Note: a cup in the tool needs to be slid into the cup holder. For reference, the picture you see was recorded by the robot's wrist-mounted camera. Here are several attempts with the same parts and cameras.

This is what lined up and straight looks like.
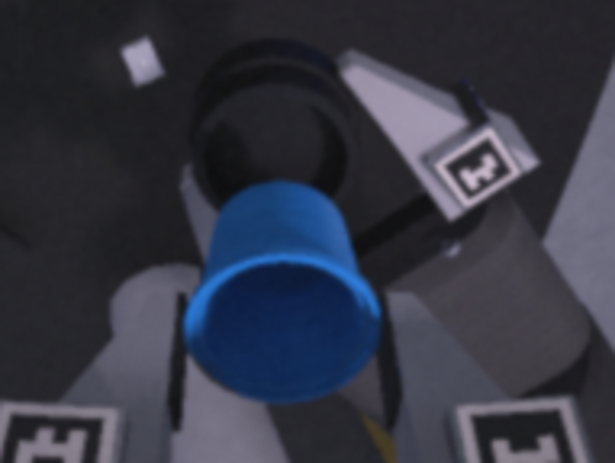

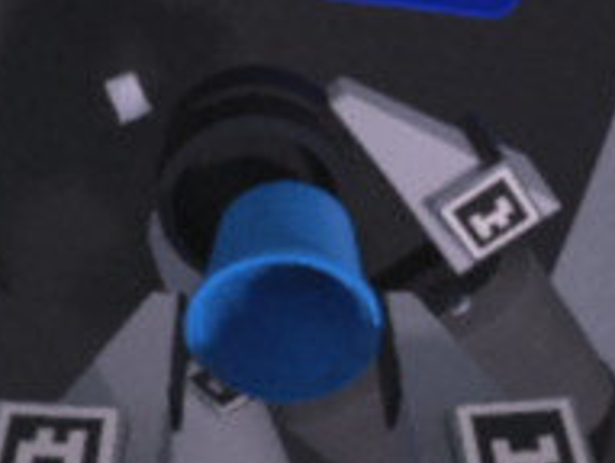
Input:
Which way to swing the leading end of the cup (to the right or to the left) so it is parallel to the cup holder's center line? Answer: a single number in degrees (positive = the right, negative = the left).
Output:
-3
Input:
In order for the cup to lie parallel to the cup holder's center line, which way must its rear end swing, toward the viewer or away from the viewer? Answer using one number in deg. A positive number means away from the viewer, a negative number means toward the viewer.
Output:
-3
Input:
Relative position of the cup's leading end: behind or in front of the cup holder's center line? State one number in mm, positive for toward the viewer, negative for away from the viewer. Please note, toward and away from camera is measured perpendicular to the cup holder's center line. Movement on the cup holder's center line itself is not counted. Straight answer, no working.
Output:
-4.3

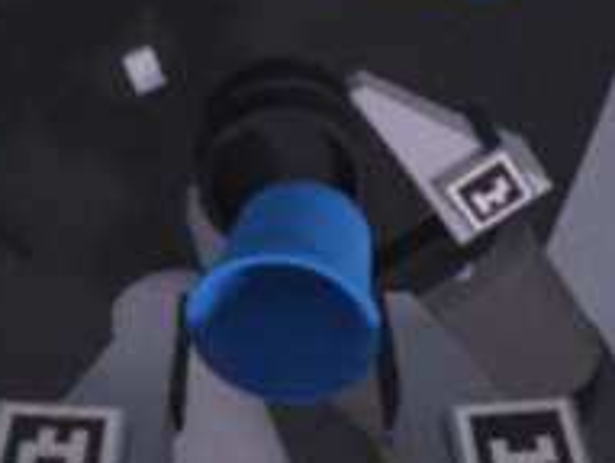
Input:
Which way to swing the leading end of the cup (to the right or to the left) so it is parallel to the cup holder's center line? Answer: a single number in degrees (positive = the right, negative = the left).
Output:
-10
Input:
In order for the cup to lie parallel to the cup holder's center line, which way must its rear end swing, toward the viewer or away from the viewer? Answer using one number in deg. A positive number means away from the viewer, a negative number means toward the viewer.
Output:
0
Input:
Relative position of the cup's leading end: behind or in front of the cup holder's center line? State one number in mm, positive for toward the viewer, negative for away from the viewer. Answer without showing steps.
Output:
2.5

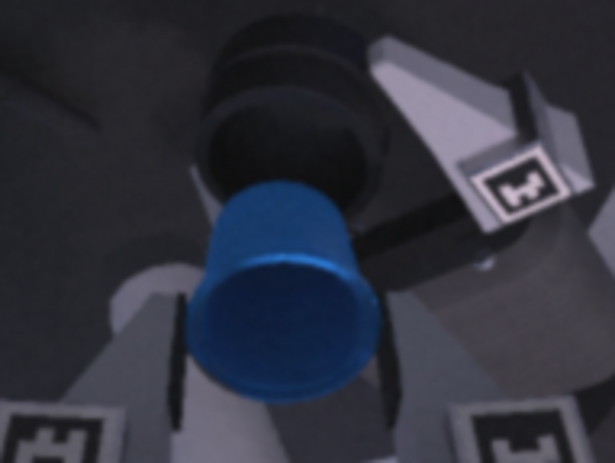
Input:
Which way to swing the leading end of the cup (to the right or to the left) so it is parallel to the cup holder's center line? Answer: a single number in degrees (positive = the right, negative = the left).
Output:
7
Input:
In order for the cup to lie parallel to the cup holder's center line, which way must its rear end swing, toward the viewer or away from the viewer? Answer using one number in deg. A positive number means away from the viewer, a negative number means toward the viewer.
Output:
13
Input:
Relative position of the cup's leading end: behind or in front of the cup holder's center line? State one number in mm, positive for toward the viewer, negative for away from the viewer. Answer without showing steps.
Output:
-5.0

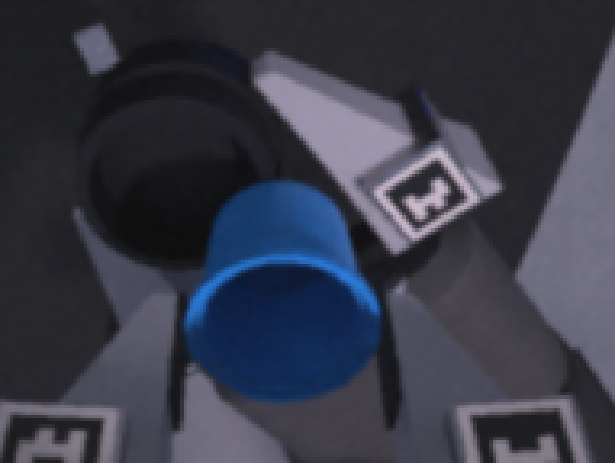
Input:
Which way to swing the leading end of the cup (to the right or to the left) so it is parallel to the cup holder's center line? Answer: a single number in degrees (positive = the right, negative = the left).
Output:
0
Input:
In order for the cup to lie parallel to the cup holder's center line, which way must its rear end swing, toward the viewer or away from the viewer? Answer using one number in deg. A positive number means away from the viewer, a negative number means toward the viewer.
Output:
1
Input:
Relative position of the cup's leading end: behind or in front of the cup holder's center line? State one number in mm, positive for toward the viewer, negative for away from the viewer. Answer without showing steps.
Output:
-7.7

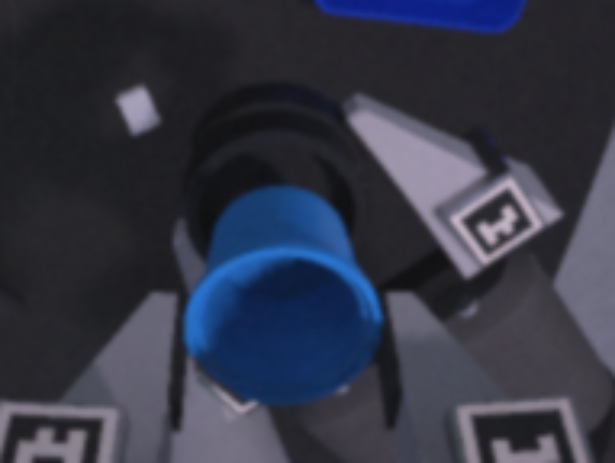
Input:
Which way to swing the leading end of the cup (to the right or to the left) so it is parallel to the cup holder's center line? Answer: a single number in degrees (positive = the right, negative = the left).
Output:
0
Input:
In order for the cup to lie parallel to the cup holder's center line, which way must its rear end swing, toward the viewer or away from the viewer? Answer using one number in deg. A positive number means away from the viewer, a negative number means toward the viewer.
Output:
0
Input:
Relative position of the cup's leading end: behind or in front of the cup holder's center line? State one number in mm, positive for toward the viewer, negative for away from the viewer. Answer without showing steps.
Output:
0.2

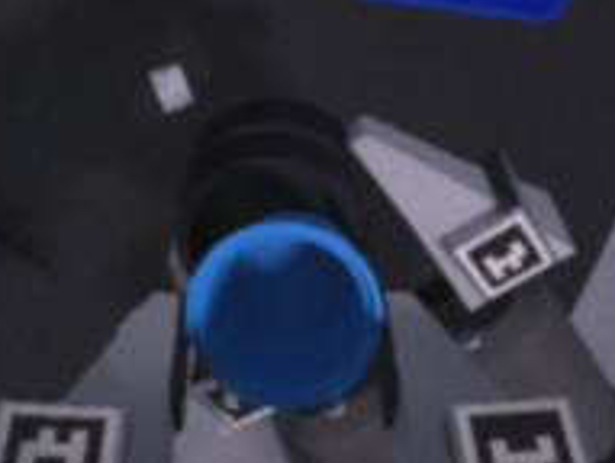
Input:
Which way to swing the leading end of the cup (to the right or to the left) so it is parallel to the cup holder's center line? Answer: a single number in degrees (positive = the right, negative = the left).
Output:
-3
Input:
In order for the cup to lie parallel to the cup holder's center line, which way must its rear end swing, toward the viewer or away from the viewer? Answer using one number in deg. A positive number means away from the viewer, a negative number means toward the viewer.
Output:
21
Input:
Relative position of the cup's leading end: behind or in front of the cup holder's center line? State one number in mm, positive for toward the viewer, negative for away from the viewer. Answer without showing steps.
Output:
-3.3

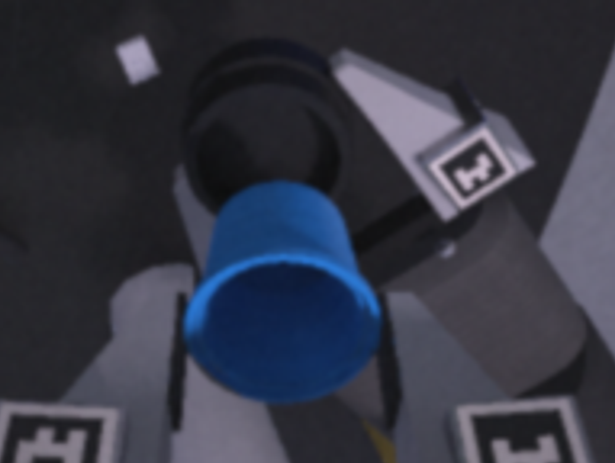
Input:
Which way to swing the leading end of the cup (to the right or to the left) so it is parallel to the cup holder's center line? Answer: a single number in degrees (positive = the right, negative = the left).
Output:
0
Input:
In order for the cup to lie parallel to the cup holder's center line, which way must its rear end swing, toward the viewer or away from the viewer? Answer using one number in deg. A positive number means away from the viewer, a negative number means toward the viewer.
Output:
0
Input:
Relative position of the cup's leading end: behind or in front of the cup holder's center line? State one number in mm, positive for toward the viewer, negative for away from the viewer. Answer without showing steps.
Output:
-0.4
